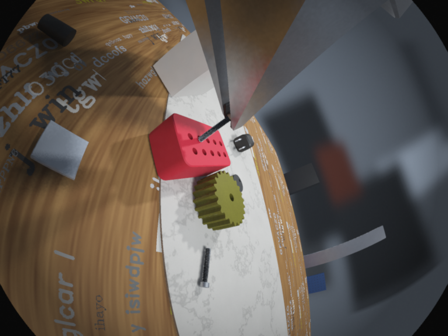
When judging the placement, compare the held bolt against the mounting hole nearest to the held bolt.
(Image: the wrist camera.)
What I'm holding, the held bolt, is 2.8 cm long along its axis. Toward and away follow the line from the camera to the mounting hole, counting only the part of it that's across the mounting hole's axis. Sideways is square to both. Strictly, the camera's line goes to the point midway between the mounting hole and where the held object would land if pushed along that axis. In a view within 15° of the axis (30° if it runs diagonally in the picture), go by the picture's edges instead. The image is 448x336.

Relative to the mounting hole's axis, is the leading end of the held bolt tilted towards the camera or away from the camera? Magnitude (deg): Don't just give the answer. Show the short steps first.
Leading end at [199, 140]
20 mm back along its center line: [223, 122]
If it were straight, that would be at [224, 125]
The difference has a component of 1.2 px away from the camera
At about 0.49 px/mm, that's 1.2 / 0.49 = 2.4 mm
Its tail end leans asin(2.4 / 20) = 7° that way, so its leading end points towards the camera
Final answer: towards, 7°
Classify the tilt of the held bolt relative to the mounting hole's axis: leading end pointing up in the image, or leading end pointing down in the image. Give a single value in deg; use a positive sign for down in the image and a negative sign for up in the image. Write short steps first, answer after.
Leading end at [199, 140]
20 mm back along its center line: [223, 122]
If it were straight, that would be at [224, 125]
The difference has a component of 3.6 px up in the image
At about 1.6 px/mm, that's 3.6 / 1.6 = 2.2 mm
Its tail end leans asin(2.2 / 20) = 6° that way, so its leading end points down in the image
Final answer: 6
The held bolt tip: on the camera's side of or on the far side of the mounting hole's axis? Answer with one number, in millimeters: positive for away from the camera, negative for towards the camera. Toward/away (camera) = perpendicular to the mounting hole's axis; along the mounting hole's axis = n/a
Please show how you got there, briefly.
Leading end at [199, 140], mounting hole at [199, 138]
Gap along the axis ≈ 0.4 mm
Pushed straight in, it lands at [199, 140]
Its miss has a component of 1.4 px towards the camera
Scale that way ≈ 0.71 px/mm
Offset = 1.4 / 0.71 = 2.0 mm
Final answer: -2.0
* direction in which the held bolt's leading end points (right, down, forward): [-0.80, 0.50, 0.33]
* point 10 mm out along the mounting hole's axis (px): [211, 131]
